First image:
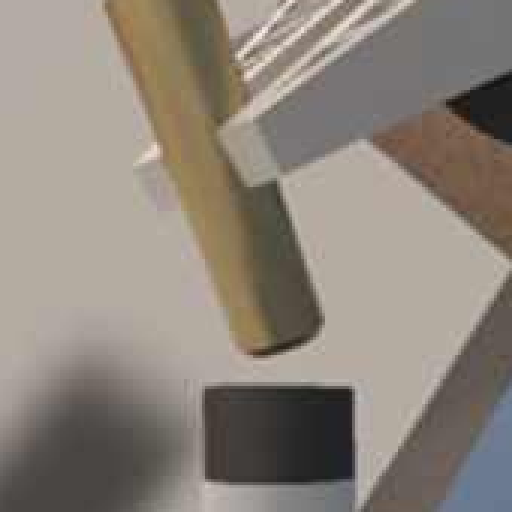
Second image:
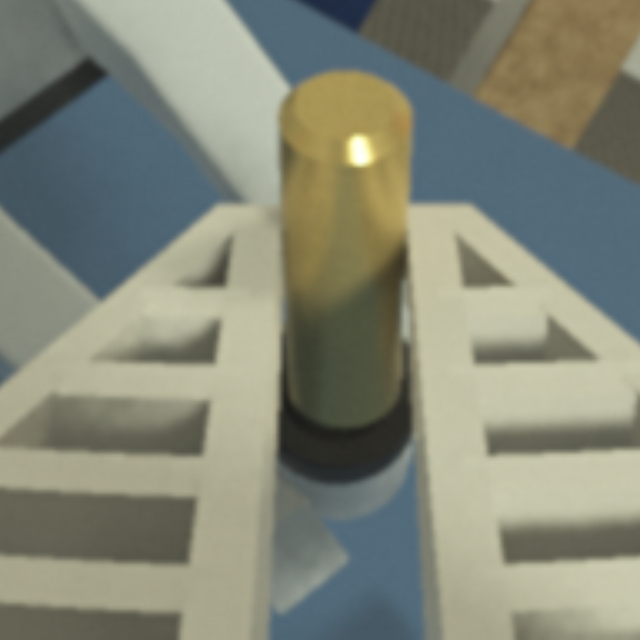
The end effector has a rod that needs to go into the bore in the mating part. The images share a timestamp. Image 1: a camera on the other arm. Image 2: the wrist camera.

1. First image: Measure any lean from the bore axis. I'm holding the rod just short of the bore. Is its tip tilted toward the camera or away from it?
Away from the camera.

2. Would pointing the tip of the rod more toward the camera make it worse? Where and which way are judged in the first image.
No

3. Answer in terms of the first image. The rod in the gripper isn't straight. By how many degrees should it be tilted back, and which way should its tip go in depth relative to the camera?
16°, tip toward the camera

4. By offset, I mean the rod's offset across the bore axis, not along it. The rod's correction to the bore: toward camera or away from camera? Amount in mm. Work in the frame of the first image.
Toward camera, 1 mm.

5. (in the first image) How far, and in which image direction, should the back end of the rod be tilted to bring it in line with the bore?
19° to the right

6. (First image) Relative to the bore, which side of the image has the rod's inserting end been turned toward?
Right

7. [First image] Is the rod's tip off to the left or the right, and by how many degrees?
The right, 19°
